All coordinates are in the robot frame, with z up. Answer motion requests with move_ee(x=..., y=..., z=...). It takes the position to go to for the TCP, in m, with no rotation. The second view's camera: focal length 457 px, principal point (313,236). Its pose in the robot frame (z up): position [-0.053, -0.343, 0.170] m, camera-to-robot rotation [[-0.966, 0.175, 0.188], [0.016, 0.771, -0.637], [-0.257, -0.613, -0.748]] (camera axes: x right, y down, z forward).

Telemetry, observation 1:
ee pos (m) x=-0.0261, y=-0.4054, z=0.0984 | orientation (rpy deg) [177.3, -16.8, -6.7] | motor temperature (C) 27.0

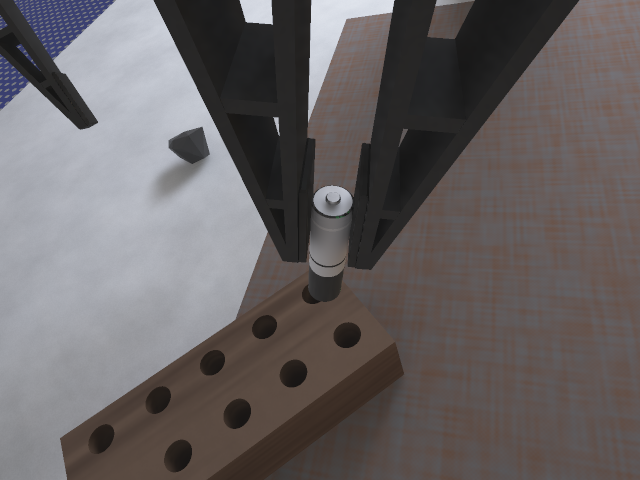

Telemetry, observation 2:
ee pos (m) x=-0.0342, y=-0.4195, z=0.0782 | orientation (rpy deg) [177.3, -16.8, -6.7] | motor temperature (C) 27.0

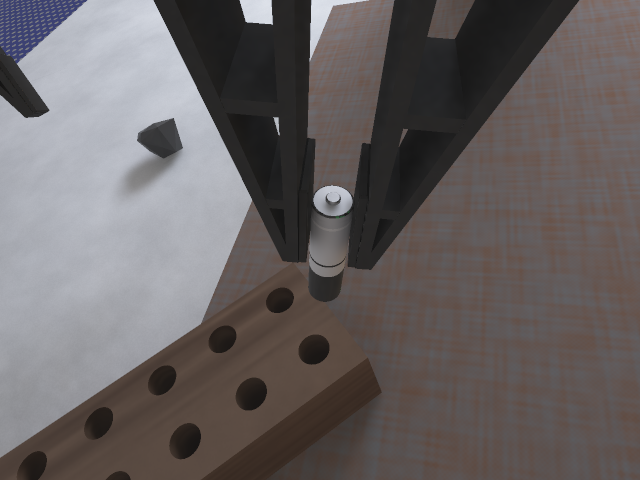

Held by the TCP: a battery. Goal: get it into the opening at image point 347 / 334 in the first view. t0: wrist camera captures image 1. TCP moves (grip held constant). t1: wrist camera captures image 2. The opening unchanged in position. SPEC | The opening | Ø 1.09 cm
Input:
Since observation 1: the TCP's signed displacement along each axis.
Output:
x=-0.0081, y=-0.0141, z=-0.0202
